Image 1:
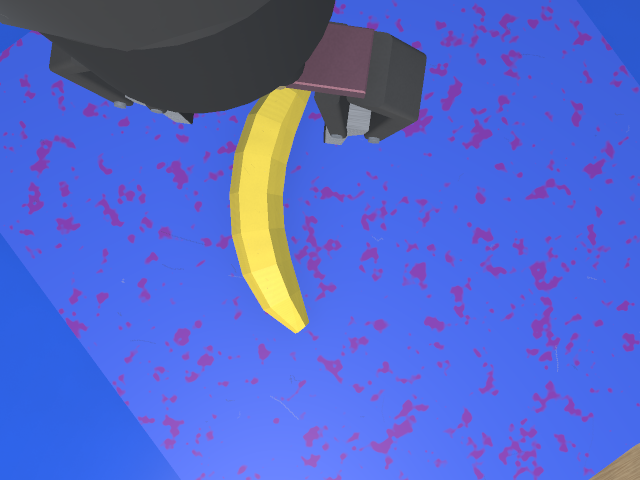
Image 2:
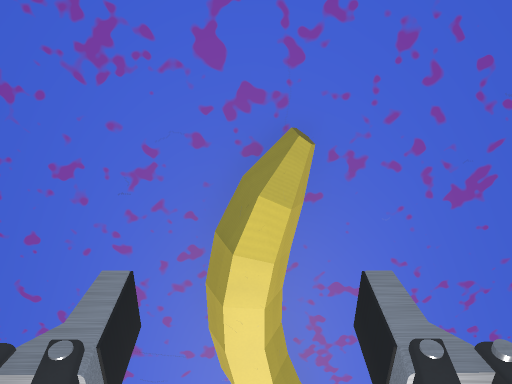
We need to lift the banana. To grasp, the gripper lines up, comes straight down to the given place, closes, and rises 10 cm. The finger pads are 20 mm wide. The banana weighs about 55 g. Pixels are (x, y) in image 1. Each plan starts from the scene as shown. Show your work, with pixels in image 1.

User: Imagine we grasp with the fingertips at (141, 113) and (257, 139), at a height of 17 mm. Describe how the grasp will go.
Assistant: Way in: a finger hits the banana at (251, 156).
Answer: A finger hits the banana on the way in.

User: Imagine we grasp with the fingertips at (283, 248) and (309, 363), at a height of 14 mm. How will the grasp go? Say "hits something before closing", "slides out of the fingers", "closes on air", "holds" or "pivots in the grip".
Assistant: Way in: a finger hits the banana at (266, 234).
Answer: hits something before closing
